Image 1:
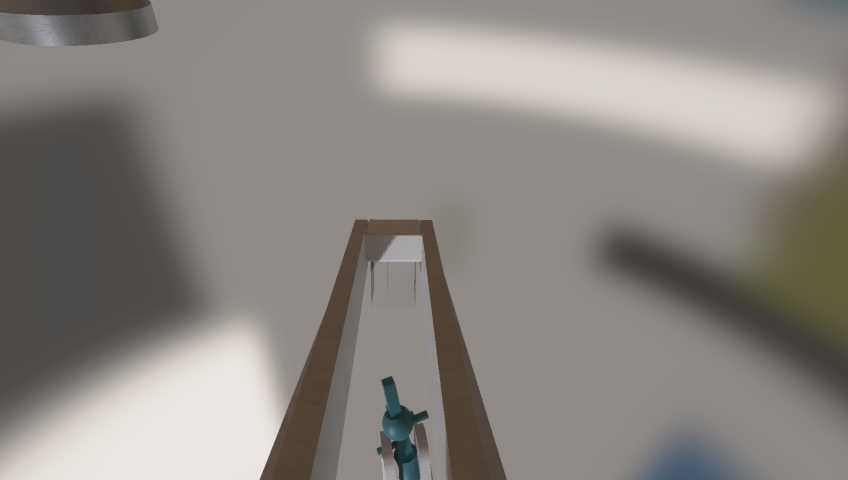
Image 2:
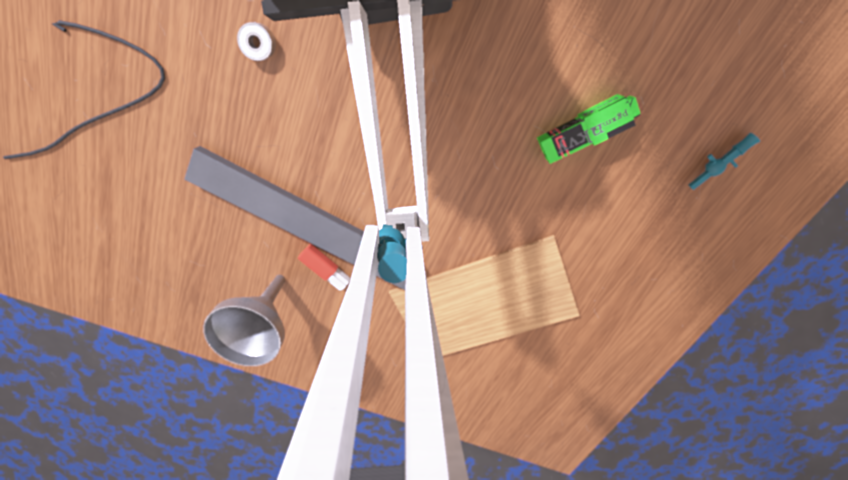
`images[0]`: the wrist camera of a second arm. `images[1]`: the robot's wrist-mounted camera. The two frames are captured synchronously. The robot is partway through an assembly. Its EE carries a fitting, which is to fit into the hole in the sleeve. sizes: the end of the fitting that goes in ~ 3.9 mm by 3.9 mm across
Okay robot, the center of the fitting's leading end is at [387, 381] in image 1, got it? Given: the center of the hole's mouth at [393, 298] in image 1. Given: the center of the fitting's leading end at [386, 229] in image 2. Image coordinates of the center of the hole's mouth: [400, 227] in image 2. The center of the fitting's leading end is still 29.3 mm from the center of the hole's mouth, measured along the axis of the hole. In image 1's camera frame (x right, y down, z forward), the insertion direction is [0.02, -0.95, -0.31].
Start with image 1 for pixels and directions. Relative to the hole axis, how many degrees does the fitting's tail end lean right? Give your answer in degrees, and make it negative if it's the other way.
10

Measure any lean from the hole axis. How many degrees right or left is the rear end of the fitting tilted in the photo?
10° right.

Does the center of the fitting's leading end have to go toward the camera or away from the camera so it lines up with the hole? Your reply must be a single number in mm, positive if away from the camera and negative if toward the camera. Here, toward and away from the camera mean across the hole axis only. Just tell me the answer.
2.6

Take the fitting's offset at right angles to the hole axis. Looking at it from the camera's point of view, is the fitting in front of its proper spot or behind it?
front

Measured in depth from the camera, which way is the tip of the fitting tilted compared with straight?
Toward the camera

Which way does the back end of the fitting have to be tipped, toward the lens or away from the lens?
Toward the lens

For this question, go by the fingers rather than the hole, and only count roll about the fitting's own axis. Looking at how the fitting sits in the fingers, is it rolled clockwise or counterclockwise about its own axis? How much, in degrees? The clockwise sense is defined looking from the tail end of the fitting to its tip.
Can't tell exactly from this view: probably between 13° clockwise and 15° counterclockwise. A closer look or another angle would help.

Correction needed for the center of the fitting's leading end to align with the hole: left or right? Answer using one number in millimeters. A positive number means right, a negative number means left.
2.0

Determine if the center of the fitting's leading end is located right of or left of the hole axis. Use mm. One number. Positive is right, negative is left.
-2.0

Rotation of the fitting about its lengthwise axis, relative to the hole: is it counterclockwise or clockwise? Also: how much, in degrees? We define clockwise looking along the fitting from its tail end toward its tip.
Hard to tell from this view: somewhere between 35° clockwise and 7° clockwise. A closer look or another angle would help.
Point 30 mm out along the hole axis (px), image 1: [393, 378]
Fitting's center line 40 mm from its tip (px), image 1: [406, 460]
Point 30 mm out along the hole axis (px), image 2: [392, 235]
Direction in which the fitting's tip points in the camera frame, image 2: [-0.13, -0.25, 0.96]
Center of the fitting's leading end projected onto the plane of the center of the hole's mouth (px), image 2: [395, 222]
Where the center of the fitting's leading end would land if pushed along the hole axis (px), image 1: [387, 302]

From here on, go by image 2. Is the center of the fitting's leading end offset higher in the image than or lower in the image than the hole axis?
Higher

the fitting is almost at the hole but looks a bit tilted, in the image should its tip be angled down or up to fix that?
its tip should be angled down.

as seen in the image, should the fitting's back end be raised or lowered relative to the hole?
it should be raised.
